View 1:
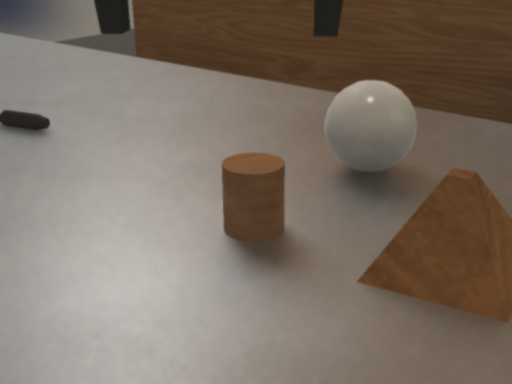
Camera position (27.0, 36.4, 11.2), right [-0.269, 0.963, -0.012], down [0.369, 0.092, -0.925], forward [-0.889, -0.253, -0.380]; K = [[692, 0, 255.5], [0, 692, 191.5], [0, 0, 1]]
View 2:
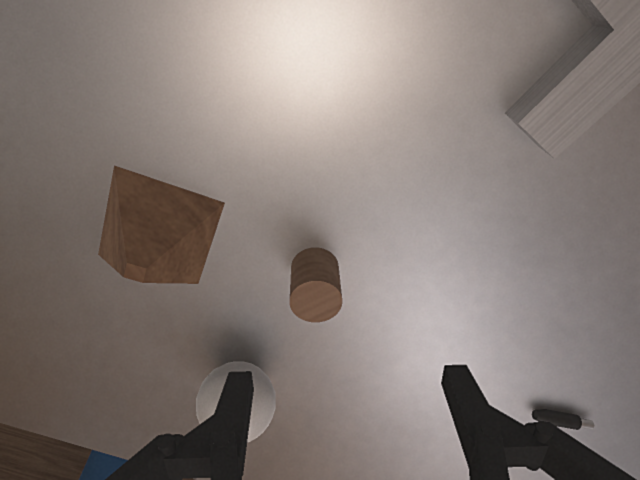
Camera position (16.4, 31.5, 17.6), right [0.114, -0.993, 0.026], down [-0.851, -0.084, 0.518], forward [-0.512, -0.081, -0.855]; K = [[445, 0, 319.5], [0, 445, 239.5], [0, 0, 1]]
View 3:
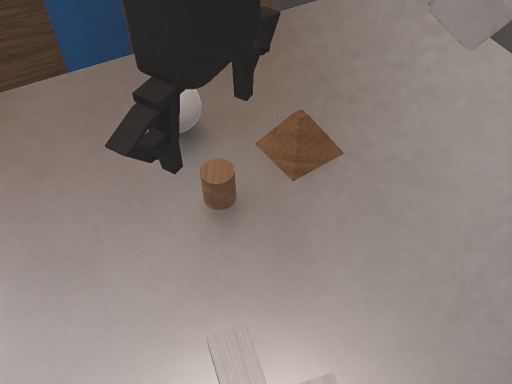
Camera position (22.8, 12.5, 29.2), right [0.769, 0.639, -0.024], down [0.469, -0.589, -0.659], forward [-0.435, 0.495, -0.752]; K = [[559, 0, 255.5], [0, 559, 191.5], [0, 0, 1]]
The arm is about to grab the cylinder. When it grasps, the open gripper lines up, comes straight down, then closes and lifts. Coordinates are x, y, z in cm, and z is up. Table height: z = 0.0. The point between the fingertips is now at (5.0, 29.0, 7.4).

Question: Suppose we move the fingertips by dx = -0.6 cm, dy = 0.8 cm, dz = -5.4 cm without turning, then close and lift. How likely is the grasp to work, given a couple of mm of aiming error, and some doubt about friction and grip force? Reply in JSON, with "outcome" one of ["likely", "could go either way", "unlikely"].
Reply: {"outcome": "likely"}

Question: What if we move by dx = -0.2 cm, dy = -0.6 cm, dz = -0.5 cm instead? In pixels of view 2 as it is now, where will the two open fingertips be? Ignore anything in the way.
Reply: (271, 374) and (453, 368)

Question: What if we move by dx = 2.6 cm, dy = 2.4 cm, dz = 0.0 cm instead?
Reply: (174, 315) and (386, 309)
